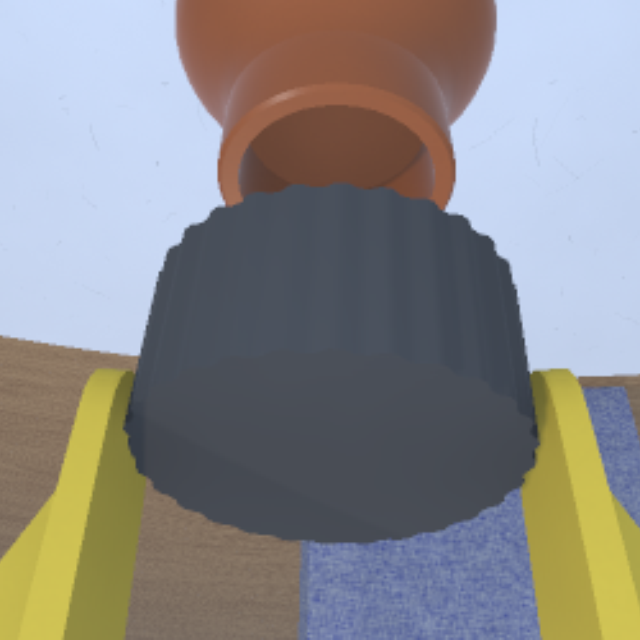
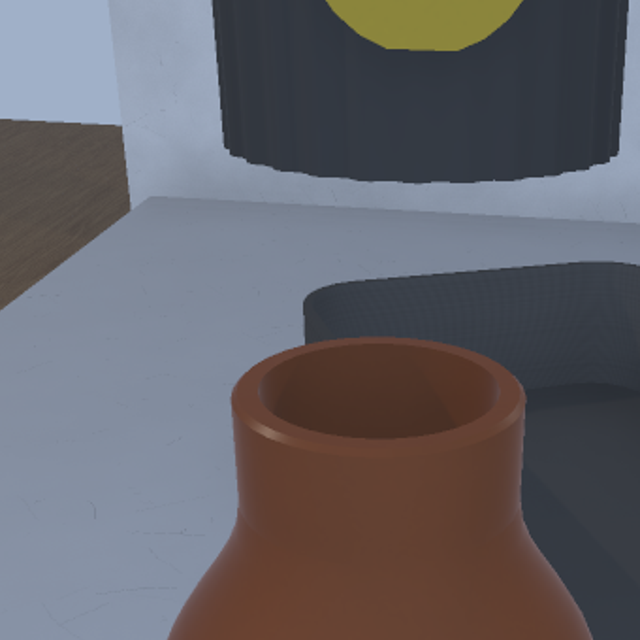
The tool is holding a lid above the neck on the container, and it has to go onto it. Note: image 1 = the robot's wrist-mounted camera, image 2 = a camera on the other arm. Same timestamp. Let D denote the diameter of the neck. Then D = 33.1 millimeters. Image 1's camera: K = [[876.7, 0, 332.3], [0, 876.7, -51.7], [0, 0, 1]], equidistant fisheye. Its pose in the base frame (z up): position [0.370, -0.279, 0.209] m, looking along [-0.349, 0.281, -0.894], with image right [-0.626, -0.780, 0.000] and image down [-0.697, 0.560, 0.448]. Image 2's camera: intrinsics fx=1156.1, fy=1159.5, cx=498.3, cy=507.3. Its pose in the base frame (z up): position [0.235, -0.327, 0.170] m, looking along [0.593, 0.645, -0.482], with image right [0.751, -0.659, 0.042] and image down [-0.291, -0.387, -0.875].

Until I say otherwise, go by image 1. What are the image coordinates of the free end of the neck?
(336, 183)
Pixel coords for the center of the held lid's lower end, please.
(336, 311)
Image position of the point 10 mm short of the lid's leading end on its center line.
(333, 384)
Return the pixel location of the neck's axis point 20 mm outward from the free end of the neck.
(337, 292)
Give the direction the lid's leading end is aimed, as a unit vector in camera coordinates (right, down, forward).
[0.03, -0.46, 0.89]
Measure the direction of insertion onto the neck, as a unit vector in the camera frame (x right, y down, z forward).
[0.00, -0.45, 0.89]
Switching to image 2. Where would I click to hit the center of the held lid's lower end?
(423, 143)
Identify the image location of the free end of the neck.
(380, 386)
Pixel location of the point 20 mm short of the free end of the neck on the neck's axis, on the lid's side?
(378, 209)
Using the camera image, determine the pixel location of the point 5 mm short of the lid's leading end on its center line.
(423, 91)
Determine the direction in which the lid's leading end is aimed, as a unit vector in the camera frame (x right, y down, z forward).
[-0.02, 0.89, 0.46]
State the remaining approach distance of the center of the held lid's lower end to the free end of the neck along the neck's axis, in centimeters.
2.7 cm
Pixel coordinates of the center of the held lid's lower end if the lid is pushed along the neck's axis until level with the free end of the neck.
(421, 387)
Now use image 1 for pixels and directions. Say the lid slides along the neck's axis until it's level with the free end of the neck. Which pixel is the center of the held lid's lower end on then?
(335, 157)
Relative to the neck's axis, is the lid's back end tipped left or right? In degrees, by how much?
left, 2°
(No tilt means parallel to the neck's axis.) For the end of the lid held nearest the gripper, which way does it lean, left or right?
left
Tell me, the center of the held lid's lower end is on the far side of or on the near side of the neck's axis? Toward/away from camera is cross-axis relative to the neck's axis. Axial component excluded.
near side
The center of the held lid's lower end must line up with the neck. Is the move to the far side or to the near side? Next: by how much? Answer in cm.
far side, 0.5 cm
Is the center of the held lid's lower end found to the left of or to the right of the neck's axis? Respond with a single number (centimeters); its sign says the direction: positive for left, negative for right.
0.0
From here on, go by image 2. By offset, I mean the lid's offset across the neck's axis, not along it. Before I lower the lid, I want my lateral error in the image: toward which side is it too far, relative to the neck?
The right.
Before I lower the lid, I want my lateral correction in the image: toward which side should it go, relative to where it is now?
The left.
